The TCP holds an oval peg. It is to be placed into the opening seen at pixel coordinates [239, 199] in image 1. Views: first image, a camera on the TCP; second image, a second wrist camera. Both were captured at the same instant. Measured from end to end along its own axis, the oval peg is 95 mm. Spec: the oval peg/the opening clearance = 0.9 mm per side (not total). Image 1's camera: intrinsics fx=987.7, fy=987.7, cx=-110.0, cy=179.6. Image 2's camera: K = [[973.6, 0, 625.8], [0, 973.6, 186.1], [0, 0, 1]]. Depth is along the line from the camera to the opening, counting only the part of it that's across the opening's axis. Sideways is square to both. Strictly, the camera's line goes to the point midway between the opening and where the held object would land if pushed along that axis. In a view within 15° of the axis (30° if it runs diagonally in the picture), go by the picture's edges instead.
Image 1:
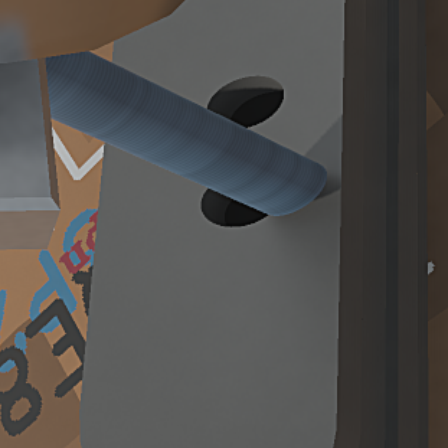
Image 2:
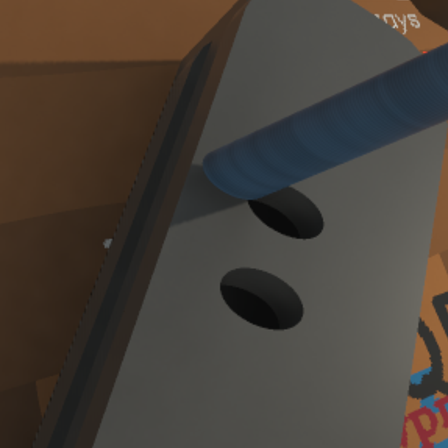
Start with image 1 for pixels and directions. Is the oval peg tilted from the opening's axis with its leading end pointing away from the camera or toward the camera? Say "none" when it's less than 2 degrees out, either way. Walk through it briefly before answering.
If it were straight, the oval peg would be seen about 33° from end-on
It's seen about 44° from end-on
Its rear end leans 44 - 33 = 11° away from the camera, so its leading end points toward the camera
Answer: toward
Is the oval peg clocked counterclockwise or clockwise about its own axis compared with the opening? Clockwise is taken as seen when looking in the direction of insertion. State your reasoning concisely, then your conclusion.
Across its leading end, its midline runs from (289, 168) to (296, 210)
Matched to the opening, that would run from (294, 166) to (290, 212)
So it's rolled about 14° counterclockwise
Answer: counterclockwise
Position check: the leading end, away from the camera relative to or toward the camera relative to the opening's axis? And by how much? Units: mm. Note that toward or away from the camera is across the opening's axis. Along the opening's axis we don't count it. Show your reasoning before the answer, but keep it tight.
Image 1: leading end at (292, 189), opening at (239, 199)
Image 2: leading end at (236, 174), opening at (286, 210)
Let g be the gap along the axis, d the offset away from image 1's camera, and s the offset downward in image 1
s ≈ -5.6 mm
In image 1 it looks -6.1 mm out along the axis: 0.57 g + 0.82 d + 0.02 s = -6.1
In image 2 it looks -9.3 mm across the axis (down is positive): 1.0 d + 0.06 s = -9.3
Solving: g = 2.4 mm, d = -9.0 mm
Answer: toward, 9.0 mm
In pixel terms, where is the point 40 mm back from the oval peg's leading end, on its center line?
(100, 99)
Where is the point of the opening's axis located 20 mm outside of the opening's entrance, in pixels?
(171, 162)
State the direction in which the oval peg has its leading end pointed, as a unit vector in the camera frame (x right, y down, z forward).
[0.85, 0.32, 0.43]
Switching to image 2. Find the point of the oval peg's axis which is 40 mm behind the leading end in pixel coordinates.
(420, 94)
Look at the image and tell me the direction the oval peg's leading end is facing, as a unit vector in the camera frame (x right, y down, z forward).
[-0.84, 0.28, 0.46]
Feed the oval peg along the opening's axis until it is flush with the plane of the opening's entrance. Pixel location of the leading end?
(229, 181)
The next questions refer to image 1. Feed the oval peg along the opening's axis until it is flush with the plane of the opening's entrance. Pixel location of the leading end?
(300, 193)
